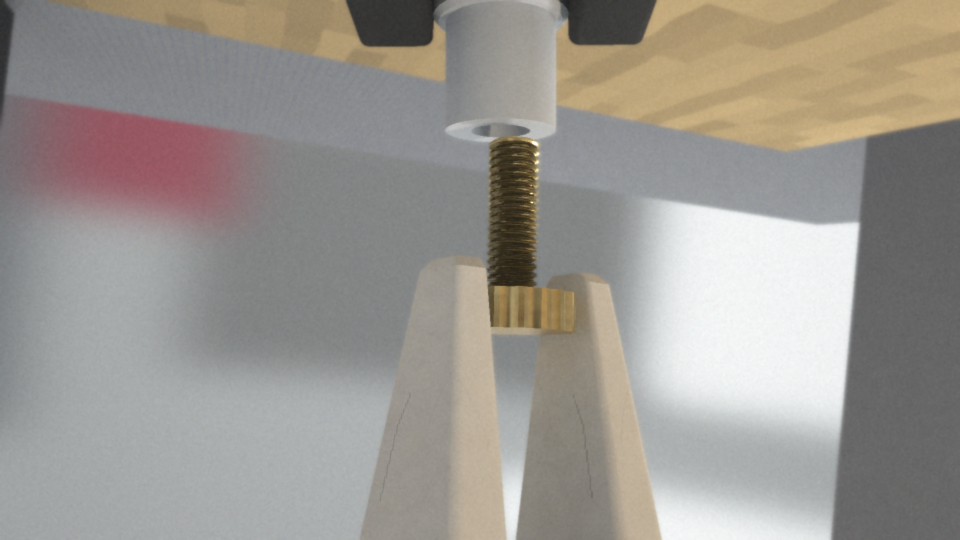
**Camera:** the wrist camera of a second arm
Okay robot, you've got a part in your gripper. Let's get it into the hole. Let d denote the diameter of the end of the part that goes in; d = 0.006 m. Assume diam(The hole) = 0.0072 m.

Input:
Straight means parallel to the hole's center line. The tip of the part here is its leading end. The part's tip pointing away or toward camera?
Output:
away

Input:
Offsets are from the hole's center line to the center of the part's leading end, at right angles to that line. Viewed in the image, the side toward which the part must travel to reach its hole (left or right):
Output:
Left

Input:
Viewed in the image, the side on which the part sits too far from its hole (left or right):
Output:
Right

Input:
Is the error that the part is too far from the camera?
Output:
No

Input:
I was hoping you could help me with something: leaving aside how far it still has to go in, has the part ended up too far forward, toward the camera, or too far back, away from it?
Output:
forward

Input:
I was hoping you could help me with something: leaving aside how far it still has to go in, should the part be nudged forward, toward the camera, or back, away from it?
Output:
back
